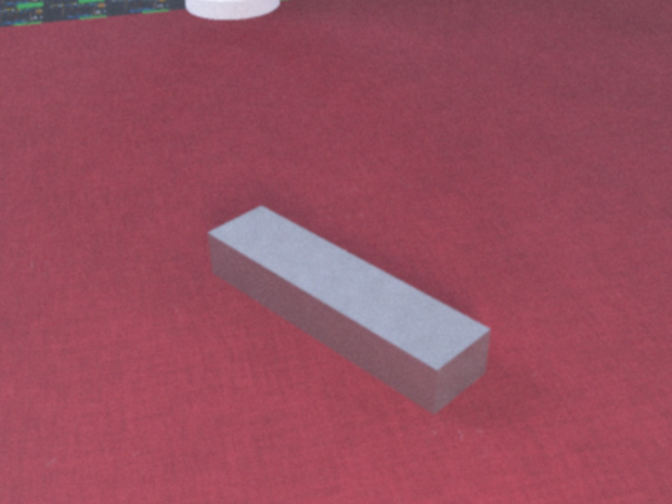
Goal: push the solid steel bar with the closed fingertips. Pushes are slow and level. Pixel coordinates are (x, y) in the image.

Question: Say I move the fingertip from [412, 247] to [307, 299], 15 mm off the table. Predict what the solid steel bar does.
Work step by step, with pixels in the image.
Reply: In the image, it goes mostly left.
The center of mass is at [337, 298].
The push's line passes above the center of mass.
Pushing left, above the center of mass, turns it counterclockwise.
Answer: It slides, and turns counterclockwise by about 20° (seen from above).
